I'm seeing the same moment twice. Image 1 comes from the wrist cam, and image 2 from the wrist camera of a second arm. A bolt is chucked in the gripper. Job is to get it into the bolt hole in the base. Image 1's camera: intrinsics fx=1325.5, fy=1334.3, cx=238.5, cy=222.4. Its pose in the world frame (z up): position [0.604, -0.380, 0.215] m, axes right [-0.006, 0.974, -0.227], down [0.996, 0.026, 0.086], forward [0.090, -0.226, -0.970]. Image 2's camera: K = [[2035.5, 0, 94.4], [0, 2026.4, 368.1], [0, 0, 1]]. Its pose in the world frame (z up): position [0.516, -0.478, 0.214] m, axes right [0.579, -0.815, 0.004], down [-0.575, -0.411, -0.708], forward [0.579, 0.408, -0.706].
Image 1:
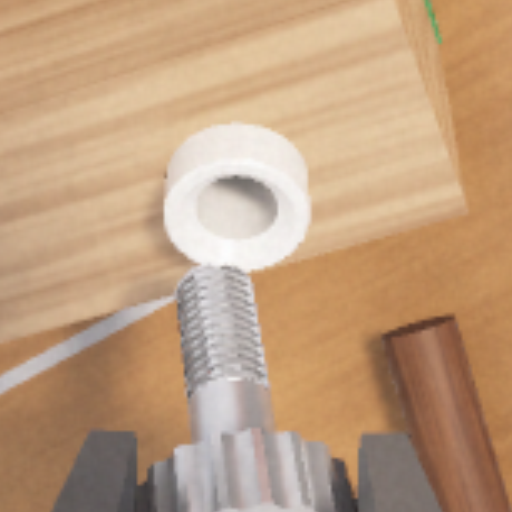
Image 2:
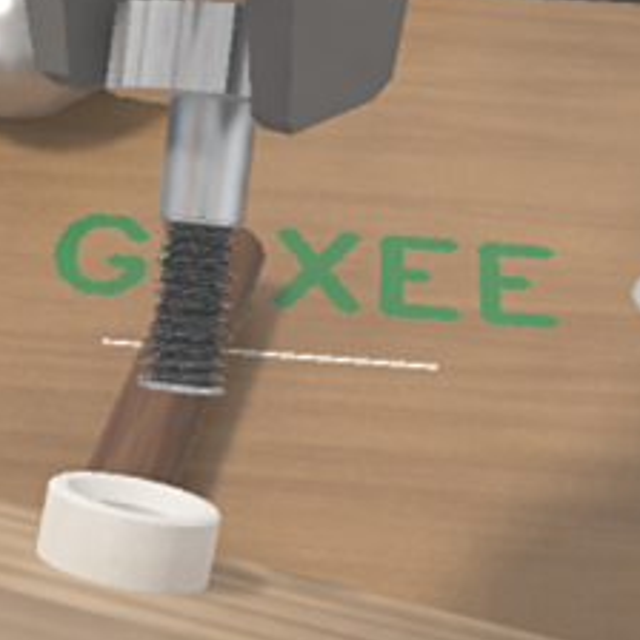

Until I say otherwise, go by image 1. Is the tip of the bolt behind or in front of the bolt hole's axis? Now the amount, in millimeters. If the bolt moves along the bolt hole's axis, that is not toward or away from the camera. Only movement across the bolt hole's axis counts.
Behind, 0.3 mm
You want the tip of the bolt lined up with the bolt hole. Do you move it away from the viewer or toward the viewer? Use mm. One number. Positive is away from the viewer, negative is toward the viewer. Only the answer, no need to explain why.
-0.3
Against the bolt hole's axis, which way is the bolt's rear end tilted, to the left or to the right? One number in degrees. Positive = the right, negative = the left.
7
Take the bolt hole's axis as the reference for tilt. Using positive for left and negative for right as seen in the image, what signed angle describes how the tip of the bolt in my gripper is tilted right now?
7°
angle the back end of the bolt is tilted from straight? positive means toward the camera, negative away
-2°
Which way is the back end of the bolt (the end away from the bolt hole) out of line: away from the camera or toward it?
Away from the camera
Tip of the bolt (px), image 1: (213, 288)
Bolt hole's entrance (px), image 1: (236, 219)
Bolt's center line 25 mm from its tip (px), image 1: (241, 495)
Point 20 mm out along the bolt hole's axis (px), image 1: (233, 357)
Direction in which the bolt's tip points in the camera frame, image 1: [-0.11, -0.68, 0.73]
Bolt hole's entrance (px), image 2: (136, 495)
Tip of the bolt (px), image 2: (180, 389)
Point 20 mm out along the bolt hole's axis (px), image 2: (180, 277)
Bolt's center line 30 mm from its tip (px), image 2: (221, 49)
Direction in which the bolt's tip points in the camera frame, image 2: [-0.12, 0.99, 0.05]
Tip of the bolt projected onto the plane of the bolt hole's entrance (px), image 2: (156, 502)
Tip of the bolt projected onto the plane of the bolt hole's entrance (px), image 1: (216, 221)
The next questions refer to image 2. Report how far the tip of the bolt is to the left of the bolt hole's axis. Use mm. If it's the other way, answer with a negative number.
-1.9
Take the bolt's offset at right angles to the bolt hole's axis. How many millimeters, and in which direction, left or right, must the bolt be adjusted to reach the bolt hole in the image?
1.9 mm, left
